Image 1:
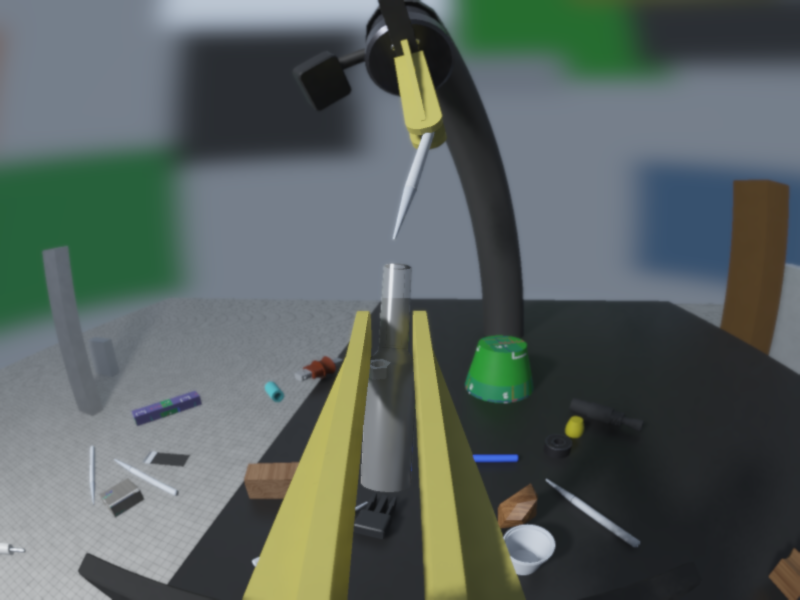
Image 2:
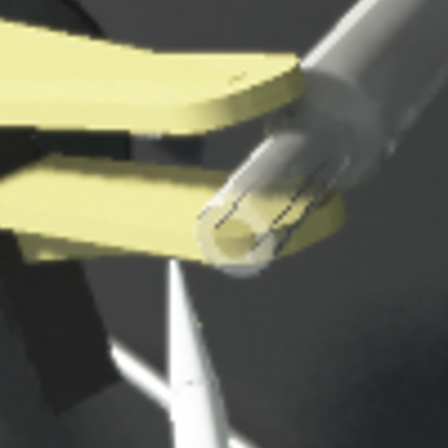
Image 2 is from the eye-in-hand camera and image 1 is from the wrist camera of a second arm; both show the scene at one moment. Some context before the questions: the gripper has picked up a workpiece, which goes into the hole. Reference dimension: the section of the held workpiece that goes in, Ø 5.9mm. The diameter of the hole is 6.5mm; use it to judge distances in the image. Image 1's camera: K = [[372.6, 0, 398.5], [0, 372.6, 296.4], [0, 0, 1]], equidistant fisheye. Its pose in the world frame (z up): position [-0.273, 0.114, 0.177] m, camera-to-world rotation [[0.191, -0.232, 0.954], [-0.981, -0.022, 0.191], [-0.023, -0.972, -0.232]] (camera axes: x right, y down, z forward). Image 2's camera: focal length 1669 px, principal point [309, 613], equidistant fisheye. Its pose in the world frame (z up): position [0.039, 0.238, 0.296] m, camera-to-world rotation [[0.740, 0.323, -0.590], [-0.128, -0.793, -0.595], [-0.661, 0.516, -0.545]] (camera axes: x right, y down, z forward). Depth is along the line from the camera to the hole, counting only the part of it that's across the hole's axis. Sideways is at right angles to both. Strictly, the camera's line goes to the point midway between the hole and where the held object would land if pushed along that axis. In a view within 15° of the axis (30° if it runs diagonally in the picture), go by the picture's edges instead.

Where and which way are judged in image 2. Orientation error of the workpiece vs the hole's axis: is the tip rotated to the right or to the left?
left
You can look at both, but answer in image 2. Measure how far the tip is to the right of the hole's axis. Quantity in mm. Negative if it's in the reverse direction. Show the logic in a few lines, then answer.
Tip at [173, 263], hole at [235, 239]
Gap along the axis ≈ 10.5 mm
Pushed straight in, it lands at [202, 230]
Its miss has a component of 30.4 px to the left
Scale that way ≈ 7.18 px/mm
Offset = 30.4 / 7.18 = 4.2 mm
So: -4.2
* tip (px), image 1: [394, 239]
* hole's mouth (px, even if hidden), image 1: [397, 266]
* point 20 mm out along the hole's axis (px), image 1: [400, 222]
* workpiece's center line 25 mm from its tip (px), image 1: [406, 202]
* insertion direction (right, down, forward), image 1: [-0.05, 0.99, -0.16]
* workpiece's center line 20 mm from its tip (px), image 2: [186, 340]
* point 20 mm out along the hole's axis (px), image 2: [180, 305]
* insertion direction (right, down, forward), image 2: [0.32, -0.60, 0.73]
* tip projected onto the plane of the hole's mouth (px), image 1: [392, 263]
